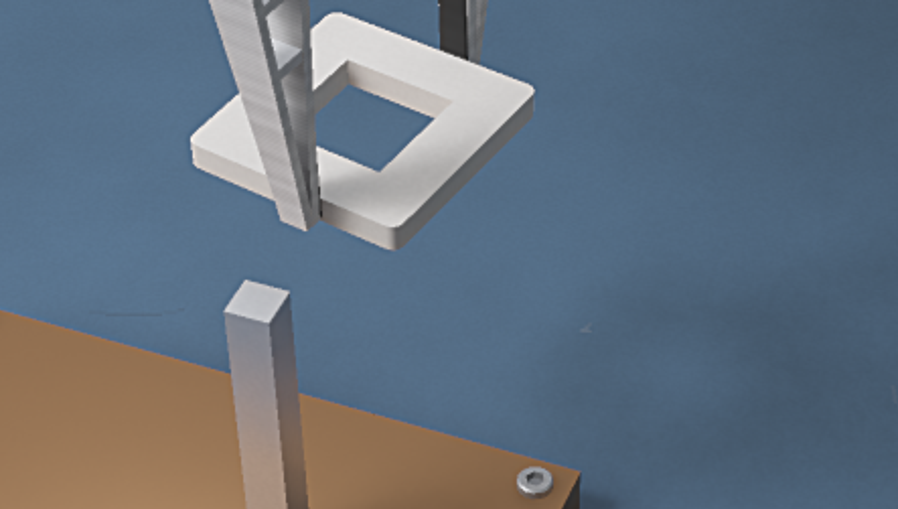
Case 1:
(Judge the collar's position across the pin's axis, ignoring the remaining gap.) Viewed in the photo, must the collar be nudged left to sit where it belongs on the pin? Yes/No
Yes
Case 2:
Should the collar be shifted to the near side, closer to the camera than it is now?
Yes
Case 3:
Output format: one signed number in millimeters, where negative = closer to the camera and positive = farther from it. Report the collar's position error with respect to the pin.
27.9
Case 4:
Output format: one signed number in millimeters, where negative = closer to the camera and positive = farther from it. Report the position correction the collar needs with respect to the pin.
-27.9
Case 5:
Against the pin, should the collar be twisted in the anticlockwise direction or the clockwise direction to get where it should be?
anticlockwise
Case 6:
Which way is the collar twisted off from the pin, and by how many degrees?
Clockwise, 11.4°
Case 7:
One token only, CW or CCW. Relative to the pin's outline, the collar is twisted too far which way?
CW
